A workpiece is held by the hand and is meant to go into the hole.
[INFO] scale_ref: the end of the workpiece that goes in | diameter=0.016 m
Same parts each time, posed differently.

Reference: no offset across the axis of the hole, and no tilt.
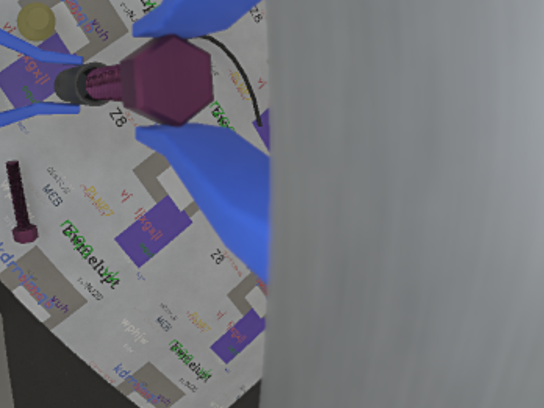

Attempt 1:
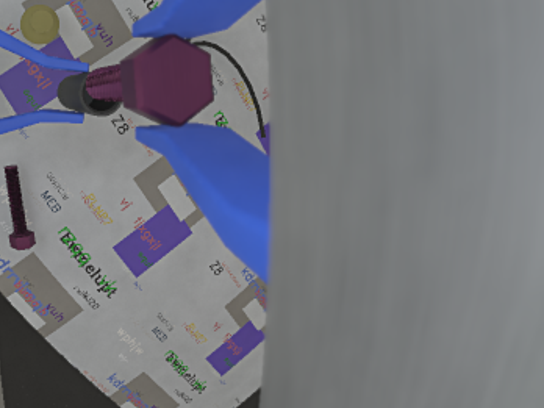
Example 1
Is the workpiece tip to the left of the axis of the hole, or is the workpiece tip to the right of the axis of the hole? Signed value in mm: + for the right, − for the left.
-0.7

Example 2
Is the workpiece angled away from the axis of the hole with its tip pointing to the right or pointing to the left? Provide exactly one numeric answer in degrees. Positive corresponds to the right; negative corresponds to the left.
0

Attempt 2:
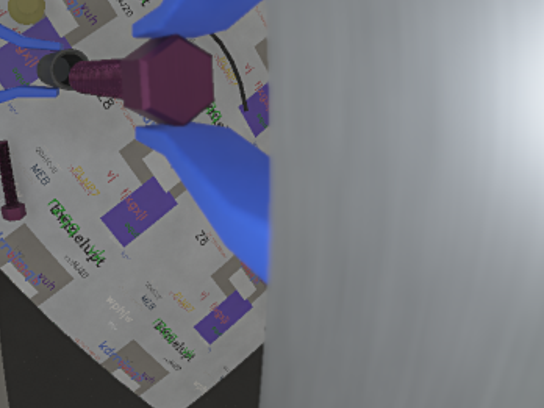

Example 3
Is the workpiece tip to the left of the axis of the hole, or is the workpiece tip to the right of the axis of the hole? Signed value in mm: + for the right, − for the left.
1.3

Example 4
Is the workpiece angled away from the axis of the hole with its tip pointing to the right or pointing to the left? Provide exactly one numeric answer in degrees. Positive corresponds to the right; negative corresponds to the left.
-6

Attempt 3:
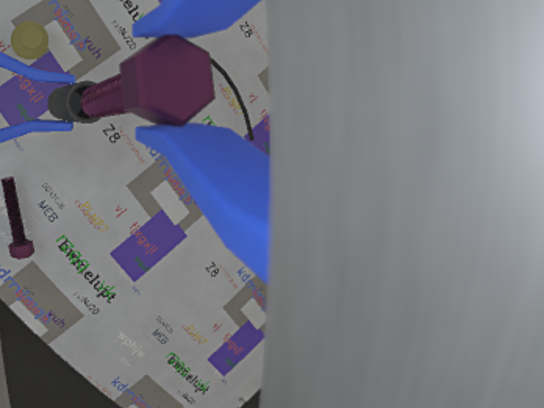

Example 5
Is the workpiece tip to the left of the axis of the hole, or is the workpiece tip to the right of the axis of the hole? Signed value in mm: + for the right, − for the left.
-0.4

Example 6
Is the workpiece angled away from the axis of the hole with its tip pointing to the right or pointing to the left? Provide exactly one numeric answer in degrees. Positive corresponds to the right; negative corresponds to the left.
-1

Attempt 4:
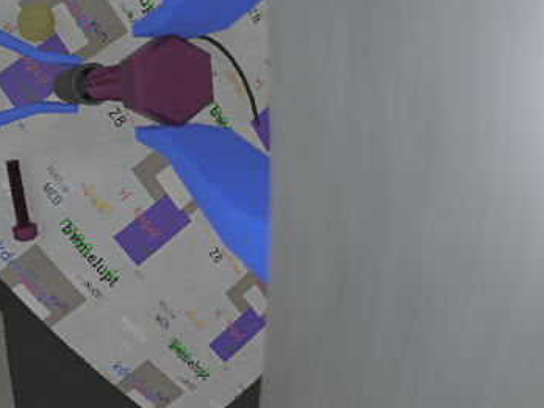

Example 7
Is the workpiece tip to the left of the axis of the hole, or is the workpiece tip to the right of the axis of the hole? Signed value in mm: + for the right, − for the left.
0.1

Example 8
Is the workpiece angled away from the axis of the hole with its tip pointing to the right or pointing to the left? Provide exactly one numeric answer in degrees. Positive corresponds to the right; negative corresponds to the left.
0

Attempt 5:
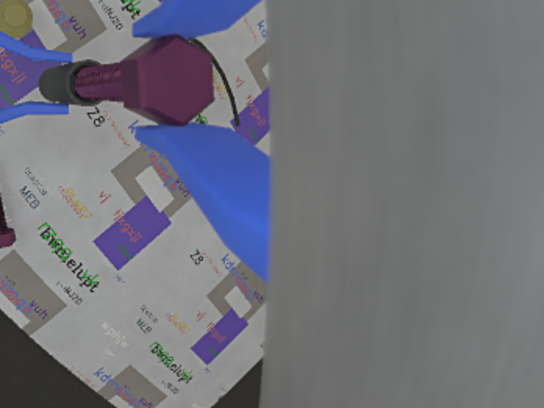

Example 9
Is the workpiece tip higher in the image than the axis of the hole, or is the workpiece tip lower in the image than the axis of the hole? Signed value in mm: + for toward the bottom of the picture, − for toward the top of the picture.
0.1

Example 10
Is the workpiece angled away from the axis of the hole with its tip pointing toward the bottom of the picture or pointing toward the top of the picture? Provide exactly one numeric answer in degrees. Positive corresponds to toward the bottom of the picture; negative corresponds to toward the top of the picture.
0

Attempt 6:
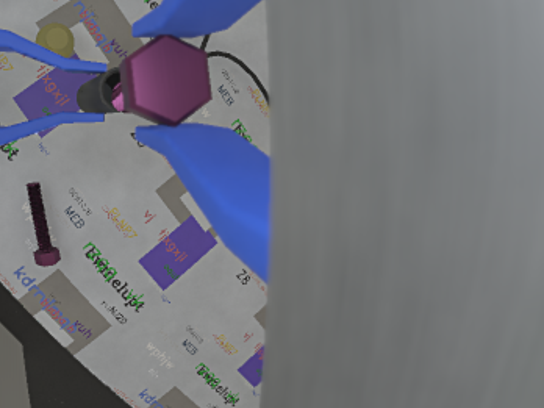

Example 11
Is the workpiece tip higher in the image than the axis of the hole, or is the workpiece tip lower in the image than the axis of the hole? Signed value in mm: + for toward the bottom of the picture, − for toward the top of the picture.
4.9

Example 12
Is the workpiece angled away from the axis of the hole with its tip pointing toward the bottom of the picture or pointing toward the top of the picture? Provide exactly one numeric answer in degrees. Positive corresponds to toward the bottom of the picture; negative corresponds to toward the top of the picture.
2
